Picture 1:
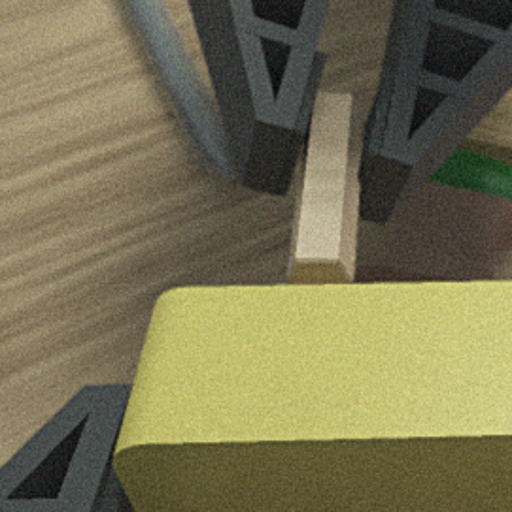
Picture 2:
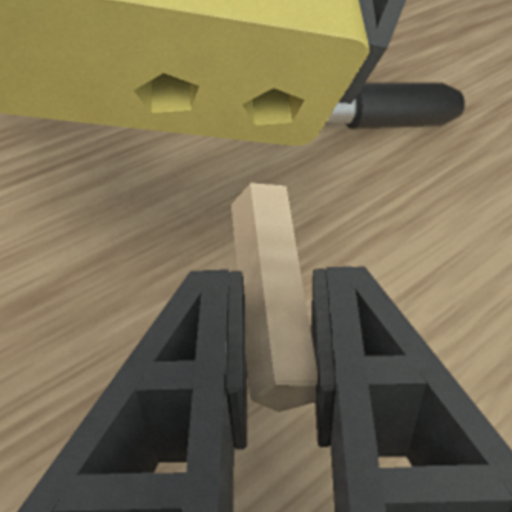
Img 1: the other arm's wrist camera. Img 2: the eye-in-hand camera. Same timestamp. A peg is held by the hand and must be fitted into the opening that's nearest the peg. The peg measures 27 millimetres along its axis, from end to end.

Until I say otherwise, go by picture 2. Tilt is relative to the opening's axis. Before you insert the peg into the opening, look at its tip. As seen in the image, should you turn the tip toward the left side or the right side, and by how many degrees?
The right side, 2 degrees
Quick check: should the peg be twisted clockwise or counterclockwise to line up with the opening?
clockwise
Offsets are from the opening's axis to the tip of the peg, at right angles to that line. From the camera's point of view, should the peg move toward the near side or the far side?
Toward the far side.
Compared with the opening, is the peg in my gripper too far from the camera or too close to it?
It's too close to the camera.
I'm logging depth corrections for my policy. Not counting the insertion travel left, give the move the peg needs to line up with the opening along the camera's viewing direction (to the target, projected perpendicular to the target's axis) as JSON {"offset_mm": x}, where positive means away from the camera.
{"offset_mm": 1.3}
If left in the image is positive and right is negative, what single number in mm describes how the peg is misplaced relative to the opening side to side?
+2.9 mm
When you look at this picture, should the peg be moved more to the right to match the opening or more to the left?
right
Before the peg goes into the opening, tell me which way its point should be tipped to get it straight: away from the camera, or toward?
Toward
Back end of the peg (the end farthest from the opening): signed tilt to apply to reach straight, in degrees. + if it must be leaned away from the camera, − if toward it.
9°
